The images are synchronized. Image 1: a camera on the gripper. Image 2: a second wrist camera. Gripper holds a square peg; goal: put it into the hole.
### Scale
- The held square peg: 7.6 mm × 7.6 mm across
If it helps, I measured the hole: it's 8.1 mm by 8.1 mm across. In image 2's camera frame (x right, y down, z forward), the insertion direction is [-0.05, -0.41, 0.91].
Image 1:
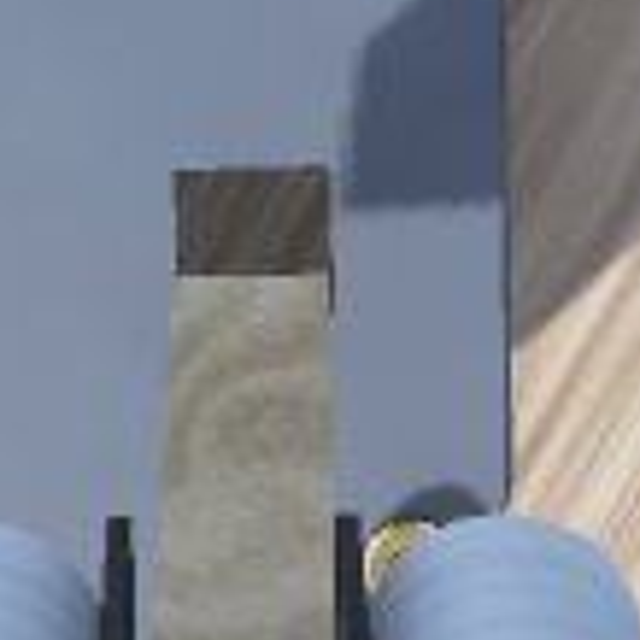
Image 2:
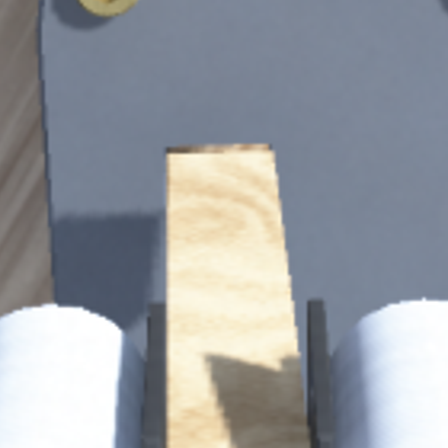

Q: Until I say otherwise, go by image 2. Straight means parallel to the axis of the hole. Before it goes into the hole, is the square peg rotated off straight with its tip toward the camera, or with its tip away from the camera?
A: It's rotated with its tip away from the camera.
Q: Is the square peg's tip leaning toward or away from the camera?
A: It's leaning away from the camera.
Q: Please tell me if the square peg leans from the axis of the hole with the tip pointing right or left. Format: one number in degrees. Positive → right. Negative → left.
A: -1.2
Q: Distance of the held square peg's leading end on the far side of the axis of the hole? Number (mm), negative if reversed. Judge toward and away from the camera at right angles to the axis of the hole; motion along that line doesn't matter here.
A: -2.8
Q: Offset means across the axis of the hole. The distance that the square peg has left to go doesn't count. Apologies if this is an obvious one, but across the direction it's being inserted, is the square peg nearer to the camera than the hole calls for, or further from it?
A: nearer
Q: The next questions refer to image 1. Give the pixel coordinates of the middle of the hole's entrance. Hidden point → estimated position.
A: [254, 242]
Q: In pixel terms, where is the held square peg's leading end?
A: [251, 341]
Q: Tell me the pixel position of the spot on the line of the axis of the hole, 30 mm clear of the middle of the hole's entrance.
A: [263, 473]
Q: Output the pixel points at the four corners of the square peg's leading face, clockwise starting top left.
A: [173, 273], [327, 272], [328, 408], [176, 408]
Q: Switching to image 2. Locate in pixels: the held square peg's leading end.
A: [221, 201]
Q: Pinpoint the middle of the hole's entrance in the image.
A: [218, 192]
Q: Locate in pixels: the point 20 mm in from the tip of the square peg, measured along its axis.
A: [227, 302]
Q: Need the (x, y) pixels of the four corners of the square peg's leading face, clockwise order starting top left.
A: [168, 153], [272, 150], [273, 248], [170, 251]
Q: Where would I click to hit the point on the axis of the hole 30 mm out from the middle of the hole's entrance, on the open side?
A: [217, 397]
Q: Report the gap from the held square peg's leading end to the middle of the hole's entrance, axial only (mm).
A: 6.9
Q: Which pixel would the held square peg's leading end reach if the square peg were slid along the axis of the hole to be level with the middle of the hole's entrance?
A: [221, 160]
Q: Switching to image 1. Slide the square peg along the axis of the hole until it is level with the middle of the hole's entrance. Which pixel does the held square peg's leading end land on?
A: [250, 292]
